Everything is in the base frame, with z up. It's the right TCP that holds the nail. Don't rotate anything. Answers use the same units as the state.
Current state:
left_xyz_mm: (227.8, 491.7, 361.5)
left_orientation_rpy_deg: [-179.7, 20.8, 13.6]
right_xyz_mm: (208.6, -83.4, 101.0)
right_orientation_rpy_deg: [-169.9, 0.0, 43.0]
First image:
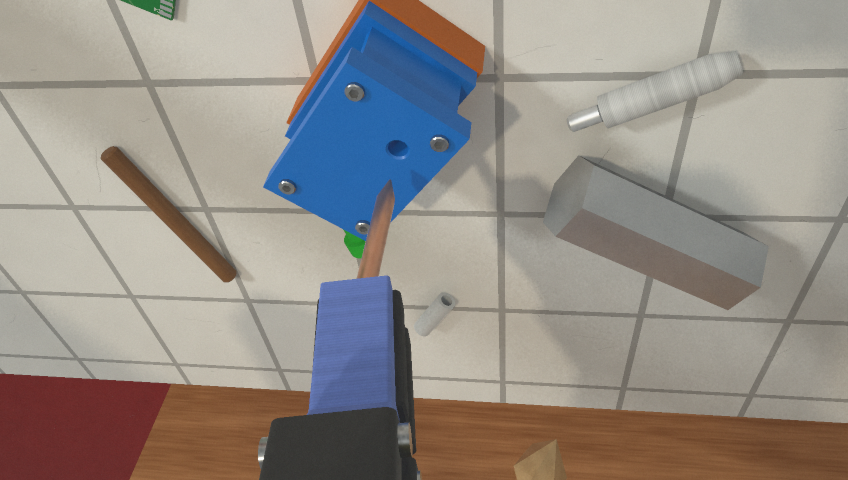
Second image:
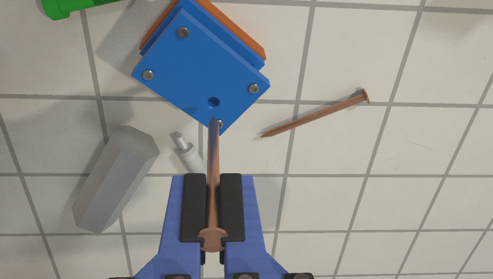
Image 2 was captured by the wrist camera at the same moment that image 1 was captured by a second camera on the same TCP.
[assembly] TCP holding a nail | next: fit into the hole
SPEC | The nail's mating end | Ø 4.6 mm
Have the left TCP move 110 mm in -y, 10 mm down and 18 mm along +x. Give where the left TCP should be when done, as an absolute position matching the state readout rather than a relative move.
(245.8, 381.7, 351.5)
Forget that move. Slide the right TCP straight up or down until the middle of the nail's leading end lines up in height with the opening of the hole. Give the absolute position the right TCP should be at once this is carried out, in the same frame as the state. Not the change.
(208.6, -83.4, 88.7)
